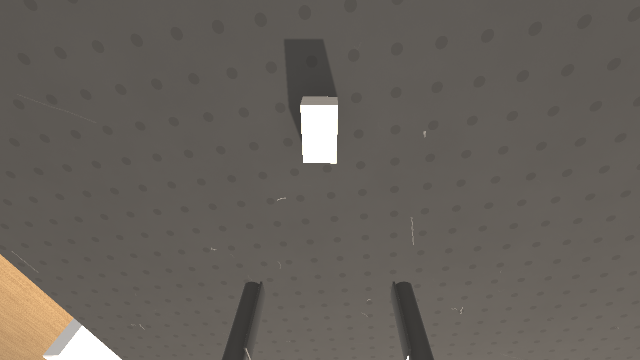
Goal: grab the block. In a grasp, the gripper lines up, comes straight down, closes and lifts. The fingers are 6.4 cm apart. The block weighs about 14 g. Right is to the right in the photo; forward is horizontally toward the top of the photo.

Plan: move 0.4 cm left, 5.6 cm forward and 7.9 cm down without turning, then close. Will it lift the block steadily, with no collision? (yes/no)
yes

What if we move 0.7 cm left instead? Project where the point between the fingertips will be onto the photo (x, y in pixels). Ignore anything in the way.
[313, 287]

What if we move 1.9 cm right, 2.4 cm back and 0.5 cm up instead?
[361, 324]

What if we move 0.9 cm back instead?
[326, 298]

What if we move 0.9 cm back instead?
[326, 298]

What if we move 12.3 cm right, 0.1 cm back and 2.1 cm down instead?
[547, 262]

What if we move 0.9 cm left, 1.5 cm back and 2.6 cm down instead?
[313, 265]
